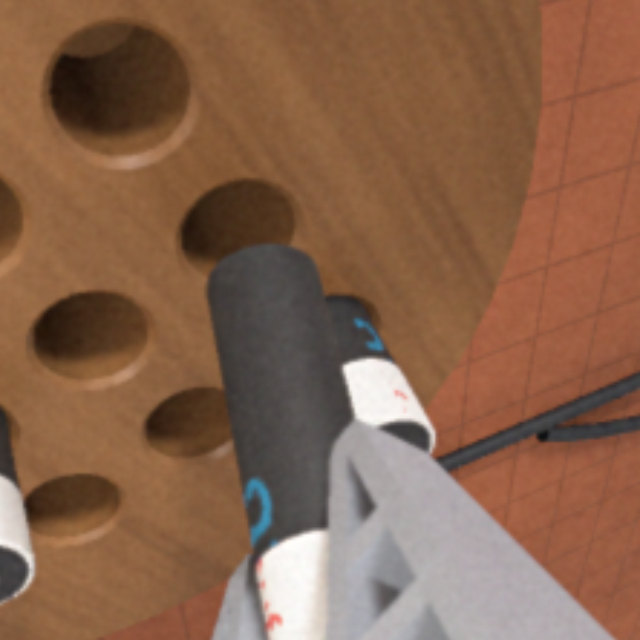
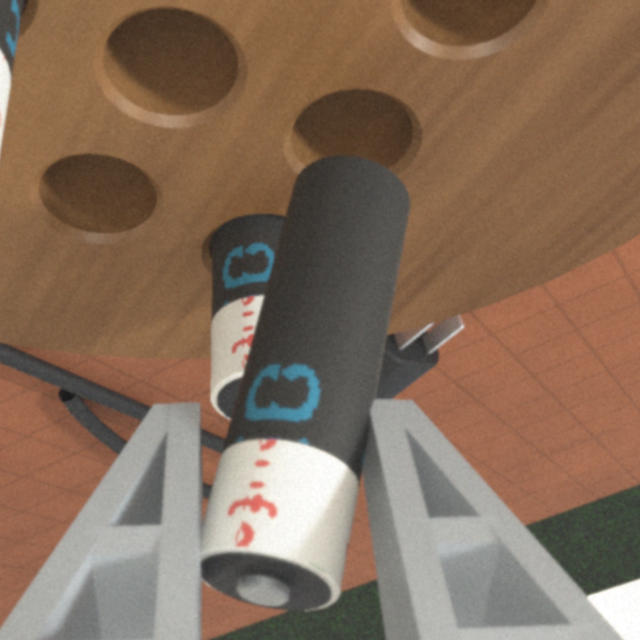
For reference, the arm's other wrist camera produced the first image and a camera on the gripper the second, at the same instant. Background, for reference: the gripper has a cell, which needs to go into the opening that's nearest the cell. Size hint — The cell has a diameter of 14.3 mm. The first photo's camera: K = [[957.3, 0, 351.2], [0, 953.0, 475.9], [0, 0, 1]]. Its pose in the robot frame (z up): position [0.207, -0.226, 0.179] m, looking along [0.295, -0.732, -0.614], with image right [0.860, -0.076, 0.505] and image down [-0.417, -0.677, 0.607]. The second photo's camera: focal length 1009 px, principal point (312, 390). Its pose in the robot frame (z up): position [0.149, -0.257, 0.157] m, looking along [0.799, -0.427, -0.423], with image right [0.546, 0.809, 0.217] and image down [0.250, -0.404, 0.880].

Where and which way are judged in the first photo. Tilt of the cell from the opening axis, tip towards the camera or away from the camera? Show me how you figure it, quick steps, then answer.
If it were straight, the cell would be seen about 41° from end-on
It's seen about 50° from end-on
Its rear end leans 50 - 41 = 9° away from the camera, so its tip points towards the camera
Answer: Towards
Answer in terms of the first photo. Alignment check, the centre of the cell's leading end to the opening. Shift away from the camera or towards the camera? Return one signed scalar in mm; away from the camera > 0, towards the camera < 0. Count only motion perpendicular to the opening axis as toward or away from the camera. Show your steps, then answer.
The first photo: tip at (262, 281), opening at (241, 238)
The second photo: tip at (351, 197), opening at (352, 142)
Let g be the gap along the axis, d the offset away from the first photo's camera, and s the offset to the right in the first photo
s ≈ 0.0 mm
In the first photo it looks 5.9 mm out along the axis: 0.62 g + 0.78 d = 5.9
In the second photo it looks -0.7 mm across the axis (right is positive): -0.73 d + 0.68 s = -0.7
Solving: g = 8.3 mm, d = 1.0 mm
Answer: -1.0
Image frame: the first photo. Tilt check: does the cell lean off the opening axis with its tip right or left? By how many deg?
Right, 11°
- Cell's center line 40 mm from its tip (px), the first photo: (326, 572)
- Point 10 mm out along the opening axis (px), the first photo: (264, 284)
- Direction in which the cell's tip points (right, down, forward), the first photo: [-0.21, -0.86, 0.46]
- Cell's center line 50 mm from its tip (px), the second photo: (264, 583)
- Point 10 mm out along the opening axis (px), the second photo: (358, 203)
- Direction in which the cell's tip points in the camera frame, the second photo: [0.19, -0.83, 0.53]
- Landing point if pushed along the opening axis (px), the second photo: (347, 146)
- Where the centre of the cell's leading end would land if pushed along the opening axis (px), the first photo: (243, 243)
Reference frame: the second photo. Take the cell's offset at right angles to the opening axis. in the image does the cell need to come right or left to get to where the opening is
right
